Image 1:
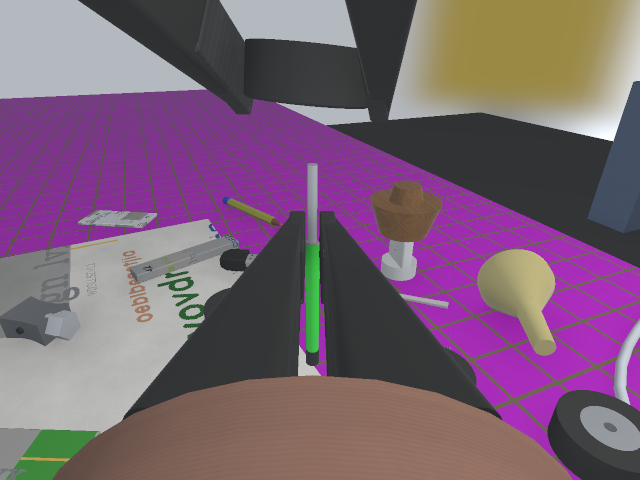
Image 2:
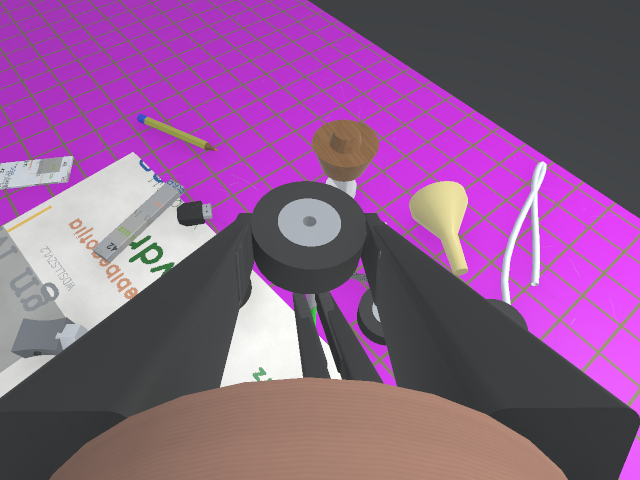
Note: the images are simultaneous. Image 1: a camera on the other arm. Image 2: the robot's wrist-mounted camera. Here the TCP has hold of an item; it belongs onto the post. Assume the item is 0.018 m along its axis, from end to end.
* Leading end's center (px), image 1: (307, 101)
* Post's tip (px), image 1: (312, 164)
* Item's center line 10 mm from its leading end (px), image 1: (309, 71)
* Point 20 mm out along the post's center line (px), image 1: (312, 110)
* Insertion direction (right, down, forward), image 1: [0.00, 0.89, 0.45]
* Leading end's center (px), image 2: (306, 249)
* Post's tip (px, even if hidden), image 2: (311, 274)
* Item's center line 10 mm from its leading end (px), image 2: (308, 234)
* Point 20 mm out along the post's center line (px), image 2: (311, 253)
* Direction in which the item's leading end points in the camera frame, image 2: [-0.07, 0.62, 0.78]
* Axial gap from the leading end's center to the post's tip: 23 mm
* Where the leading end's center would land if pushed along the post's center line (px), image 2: (306, 274)
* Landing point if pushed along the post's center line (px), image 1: (307, 163)
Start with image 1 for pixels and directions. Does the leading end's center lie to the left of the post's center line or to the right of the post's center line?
Left
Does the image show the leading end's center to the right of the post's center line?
No
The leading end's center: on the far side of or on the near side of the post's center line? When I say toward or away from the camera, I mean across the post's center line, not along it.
Far side
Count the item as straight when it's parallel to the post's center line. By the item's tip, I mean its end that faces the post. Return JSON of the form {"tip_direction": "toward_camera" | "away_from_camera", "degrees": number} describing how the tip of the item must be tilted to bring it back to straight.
{"tip_direction": "away_from_camera", "degrees": 4}
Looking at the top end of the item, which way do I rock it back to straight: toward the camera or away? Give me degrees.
Toward the camera, 4°
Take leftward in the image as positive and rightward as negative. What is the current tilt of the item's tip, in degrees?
5°
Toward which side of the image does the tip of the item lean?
Left
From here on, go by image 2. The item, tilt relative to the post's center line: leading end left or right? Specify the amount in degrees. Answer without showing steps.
Left, 4°
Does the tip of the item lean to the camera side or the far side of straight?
It leans to the camera side, by 6°.
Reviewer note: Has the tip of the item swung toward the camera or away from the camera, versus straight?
The tip has swung 6° toward the camera.
